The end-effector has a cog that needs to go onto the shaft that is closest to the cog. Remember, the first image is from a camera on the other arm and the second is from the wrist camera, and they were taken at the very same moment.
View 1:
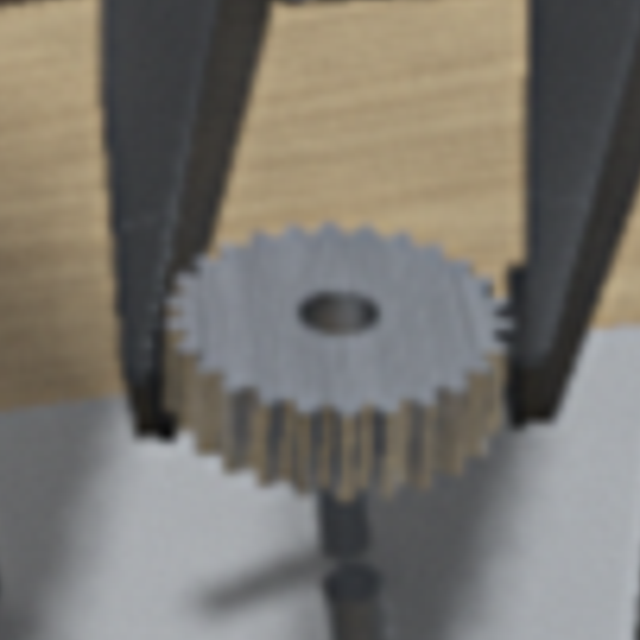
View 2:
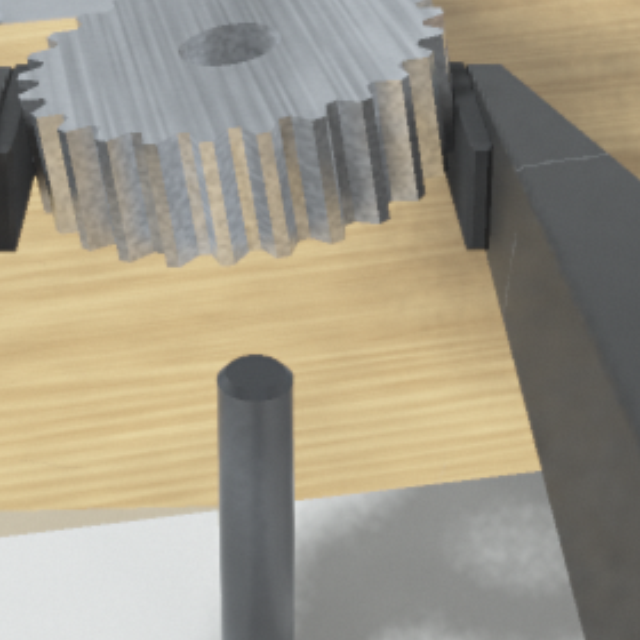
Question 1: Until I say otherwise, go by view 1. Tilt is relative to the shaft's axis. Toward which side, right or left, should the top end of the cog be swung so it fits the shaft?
left
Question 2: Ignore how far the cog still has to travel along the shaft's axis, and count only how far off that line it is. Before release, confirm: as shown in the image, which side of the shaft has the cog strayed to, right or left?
Right
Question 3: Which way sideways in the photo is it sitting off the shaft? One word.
right
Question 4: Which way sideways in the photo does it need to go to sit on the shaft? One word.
left
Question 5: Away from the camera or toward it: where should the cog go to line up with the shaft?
Toward it
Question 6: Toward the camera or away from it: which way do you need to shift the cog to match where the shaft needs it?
Toward
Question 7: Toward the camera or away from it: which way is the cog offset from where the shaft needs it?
Away
